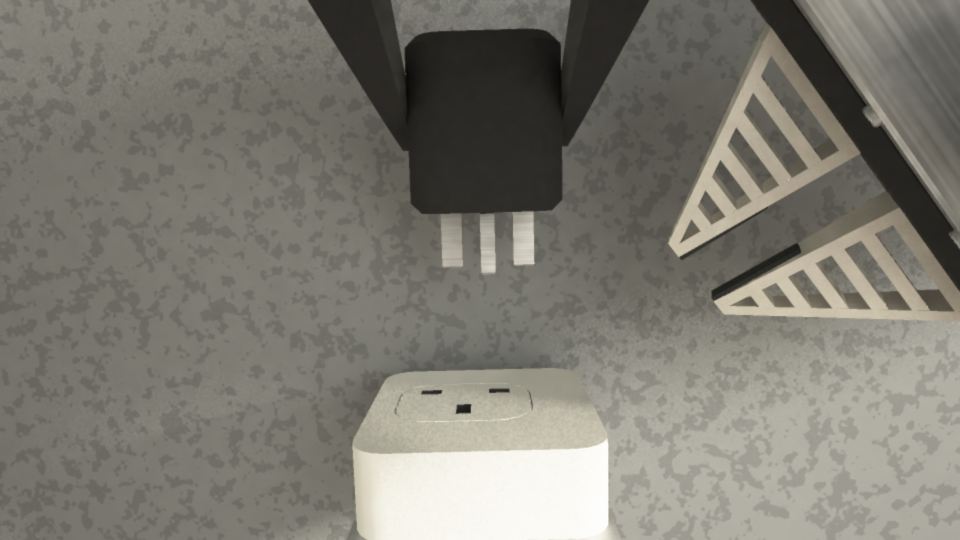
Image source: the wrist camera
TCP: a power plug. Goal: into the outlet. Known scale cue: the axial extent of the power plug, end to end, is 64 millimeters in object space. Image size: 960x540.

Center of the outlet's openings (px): (464, 400)
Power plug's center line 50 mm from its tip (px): (483, 96)
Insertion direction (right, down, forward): [0.03, 0.99, 0.12]
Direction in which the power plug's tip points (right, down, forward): [0.03, 0.99, 0.12]
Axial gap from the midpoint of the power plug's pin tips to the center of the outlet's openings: 41 mm
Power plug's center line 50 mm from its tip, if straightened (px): (483, 96)
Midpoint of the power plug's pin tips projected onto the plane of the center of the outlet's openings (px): (492, 403)
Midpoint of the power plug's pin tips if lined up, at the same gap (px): (460, 269)
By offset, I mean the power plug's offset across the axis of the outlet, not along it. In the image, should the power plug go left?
Yes
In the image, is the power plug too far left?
No
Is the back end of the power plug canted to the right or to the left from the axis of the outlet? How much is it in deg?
0 deg
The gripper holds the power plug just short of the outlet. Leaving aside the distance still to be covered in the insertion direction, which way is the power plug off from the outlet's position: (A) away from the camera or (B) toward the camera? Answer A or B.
B
